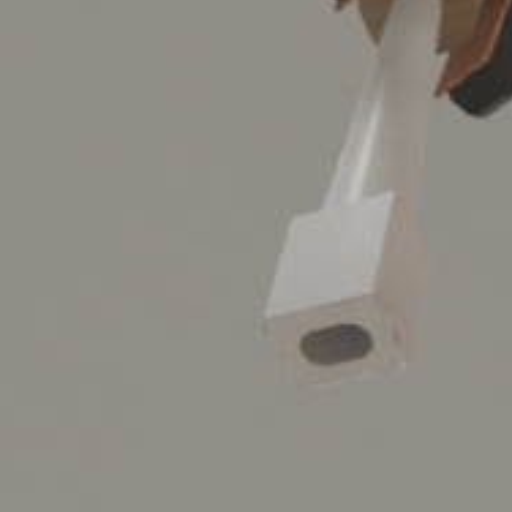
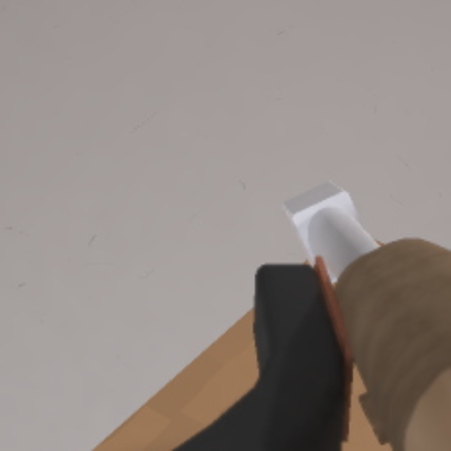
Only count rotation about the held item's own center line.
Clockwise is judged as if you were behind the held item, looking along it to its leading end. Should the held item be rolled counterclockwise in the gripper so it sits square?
no
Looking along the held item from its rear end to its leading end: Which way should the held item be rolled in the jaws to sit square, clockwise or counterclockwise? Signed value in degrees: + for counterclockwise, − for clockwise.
-26
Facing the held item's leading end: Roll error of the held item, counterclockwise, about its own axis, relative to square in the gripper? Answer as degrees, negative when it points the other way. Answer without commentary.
-26
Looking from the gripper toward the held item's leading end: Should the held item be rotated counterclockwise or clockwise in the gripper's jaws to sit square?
clockwise
